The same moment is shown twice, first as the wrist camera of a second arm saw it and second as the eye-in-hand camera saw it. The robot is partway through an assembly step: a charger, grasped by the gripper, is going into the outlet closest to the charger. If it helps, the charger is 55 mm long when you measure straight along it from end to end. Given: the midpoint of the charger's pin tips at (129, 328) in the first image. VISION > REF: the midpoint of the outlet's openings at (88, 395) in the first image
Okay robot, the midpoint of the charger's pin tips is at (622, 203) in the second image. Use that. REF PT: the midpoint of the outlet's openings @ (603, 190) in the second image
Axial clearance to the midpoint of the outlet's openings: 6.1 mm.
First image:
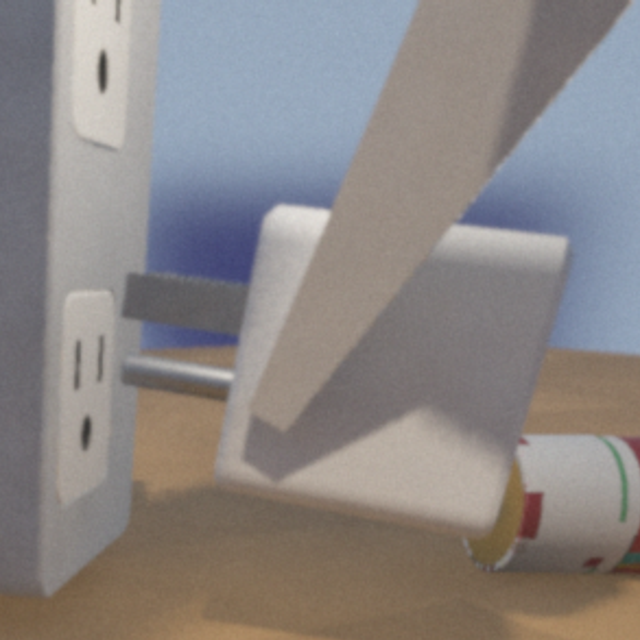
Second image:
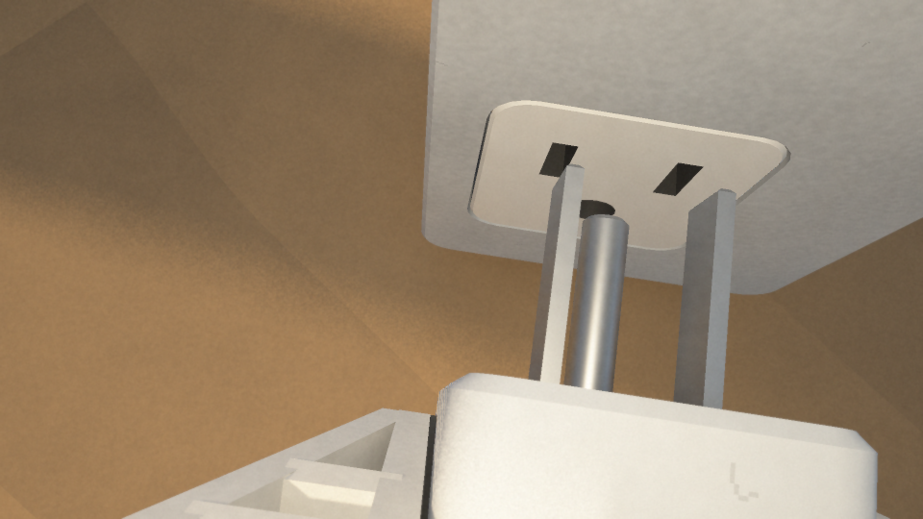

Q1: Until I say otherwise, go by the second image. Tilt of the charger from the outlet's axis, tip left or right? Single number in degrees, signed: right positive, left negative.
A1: 2
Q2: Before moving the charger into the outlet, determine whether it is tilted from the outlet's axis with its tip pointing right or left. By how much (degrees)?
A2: right, 2°
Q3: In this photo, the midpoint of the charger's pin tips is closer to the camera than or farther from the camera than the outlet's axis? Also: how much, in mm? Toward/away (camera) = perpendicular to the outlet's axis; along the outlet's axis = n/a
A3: closer, 10 mm
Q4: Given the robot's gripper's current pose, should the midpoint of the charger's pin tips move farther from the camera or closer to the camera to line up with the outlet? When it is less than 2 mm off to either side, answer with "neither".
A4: farther
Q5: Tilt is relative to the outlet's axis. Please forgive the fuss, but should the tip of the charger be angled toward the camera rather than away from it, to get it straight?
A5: No
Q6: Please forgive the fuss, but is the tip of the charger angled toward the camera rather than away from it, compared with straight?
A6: Yes
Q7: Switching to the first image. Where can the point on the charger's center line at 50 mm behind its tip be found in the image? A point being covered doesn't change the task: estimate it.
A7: (483, 383)
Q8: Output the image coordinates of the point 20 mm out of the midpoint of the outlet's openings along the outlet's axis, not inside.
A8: (216, 403)
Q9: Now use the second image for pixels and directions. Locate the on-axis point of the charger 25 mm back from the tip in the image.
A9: (594, 478)
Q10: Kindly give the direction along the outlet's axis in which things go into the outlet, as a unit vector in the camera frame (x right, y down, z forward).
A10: [0.14, -0.94, 0.31]
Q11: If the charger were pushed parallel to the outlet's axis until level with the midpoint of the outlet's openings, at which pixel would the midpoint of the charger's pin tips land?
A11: (626, 146)
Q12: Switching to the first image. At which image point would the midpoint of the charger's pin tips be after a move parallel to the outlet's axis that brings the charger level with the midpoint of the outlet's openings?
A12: (90, 327)
